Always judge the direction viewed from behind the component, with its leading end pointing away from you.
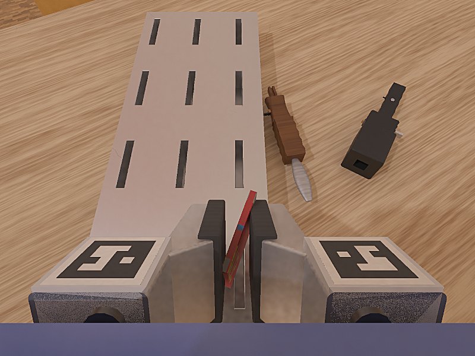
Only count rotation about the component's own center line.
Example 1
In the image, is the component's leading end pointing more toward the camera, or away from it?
Away
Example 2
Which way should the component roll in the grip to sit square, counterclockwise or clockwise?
Counterclockwise
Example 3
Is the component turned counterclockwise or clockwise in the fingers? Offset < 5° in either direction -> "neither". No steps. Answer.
Clockwise
